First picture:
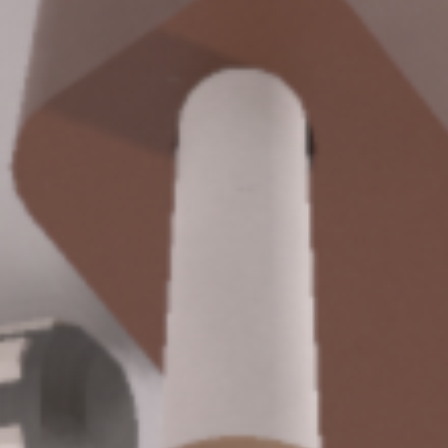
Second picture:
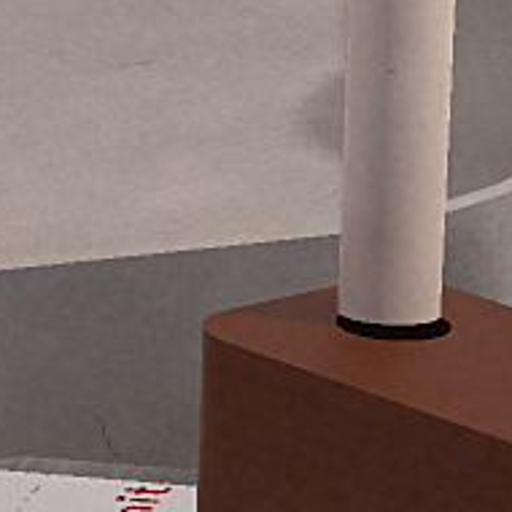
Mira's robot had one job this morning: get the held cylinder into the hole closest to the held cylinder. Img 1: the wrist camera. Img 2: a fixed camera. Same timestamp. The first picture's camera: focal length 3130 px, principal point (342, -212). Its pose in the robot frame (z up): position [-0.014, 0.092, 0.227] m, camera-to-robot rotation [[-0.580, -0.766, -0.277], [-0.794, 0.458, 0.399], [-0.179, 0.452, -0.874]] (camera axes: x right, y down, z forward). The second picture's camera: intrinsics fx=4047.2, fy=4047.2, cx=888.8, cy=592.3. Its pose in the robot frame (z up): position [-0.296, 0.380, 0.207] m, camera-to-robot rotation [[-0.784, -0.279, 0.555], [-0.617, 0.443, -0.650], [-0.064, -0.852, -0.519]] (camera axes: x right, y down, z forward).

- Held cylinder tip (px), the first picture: (242, 127)
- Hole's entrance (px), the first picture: (244, 149)
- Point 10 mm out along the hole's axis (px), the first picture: (243, 219)
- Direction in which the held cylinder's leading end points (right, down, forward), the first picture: [-0.03, -0.26, 0.96]
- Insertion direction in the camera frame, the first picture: [-0.03, -0.32, 0.95]
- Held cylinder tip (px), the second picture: (388, 312)
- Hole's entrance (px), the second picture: (393, 324)
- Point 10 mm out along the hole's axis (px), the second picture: (400, 200)
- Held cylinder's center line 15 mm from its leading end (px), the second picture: (397, 124)
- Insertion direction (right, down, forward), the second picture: [-0.09, 0.94, 0.34]
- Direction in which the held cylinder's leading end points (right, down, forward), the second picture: [-0.08, 0.96, 0.28]
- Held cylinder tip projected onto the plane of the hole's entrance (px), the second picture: (388, 317)
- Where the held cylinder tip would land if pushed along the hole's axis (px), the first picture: (242, 124)
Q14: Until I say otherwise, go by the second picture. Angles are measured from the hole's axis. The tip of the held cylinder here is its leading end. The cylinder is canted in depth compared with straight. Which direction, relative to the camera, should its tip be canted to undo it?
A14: Away from the camera
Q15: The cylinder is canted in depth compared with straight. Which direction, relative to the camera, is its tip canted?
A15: Toward the camera
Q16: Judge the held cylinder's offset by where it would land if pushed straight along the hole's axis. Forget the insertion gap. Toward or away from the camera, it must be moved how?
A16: Toward the camera
